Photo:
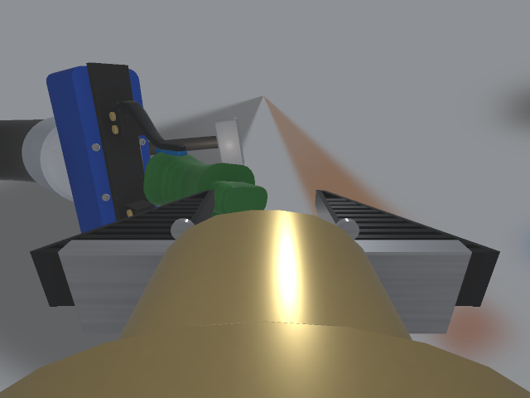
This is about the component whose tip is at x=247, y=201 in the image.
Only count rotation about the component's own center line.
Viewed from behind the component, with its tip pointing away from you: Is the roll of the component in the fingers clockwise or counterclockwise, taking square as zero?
counterclockwise
